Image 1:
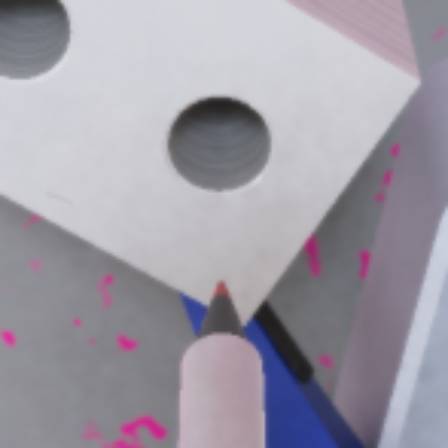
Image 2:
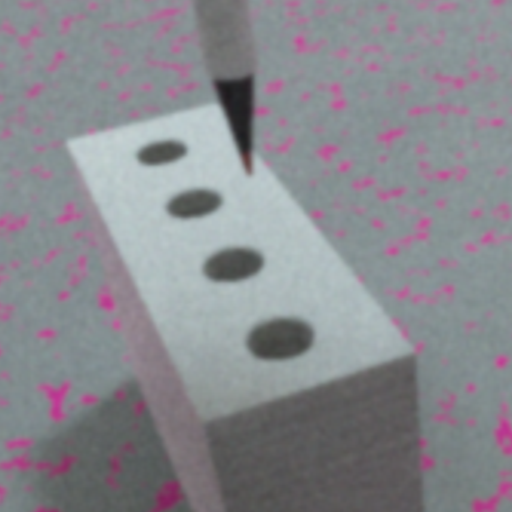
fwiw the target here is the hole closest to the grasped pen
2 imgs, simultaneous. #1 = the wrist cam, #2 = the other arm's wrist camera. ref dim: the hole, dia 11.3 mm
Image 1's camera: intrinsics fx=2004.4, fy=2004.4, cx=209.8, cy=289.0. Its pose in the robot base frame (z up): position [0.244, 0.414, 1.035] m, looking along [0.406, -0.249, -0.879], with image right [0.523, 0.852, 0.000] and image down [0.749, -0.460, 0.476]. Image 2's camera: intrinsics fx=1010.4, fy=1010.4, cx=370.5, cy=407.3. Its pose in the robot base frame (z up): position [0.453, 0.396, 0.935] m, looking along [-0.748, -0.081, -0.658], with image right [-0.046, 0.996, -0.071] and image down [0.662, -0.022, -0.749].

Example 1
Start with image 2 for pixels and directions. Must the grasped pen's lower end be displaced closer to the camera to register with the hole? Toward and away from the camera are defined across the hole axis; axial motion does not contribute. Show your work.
Image 2: leading end at (249, 175), hole at (280, 337)
Image 1: leading end at (221, 284), hole at (219, 146)
Let g be the gap along the axis, d the offset away from image 2's camera, and s the offset to the right in image 2
s ≈ -0.6 mm
In image 2 it looks 23.6 mm out along the axis: 0.8 g + 0.6 d = 23.6
In image 1 it looks 13.2 mm out along the axis: 0.41 g - 0.67 d - 0.62 s = 13.2
Solving: g = 30.1 mm, d = -0.7 mm
=> no
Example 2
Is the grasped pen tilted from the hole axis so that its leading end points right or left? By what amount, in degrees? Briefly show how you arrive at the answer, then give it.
Leading end at (249, 175)
20 mm back along its center line: (226, 38)
If it were straight, that would be at (226, 38)
The difference has a component of 0.3 px left
At about 7.64 px/mm, that's 0.3 / 7.64 = 0.0 mm
Its tail end leans asin(0.0 / 20) = 0° that way
=> 0 degrees
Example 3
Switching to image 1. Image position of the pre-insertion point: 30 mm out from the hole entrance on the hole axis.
(221, 276)
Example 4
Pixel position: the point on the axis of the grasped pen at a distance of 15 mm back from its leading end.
(221, 363)
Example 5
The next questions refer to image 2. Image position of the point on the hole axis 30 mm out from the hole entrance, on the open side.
(253, 172)
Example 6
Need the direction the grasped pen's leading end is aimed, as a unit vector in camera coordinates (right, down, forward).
[0.07, 0.75, 0.66]
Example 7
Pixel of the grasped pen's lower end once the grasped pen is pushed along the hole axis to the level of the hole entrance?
(276, 340)
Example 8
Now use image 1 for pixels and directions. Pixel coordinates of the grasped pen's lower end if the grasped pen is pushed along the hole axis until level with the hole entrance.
(220, 154)
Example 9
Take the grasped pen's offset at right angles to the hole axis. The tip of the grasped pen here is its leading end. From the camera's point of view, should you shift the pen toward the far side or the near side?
The near side
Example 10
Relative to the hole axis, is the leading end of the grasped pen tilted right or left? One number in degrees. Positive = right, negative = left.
0
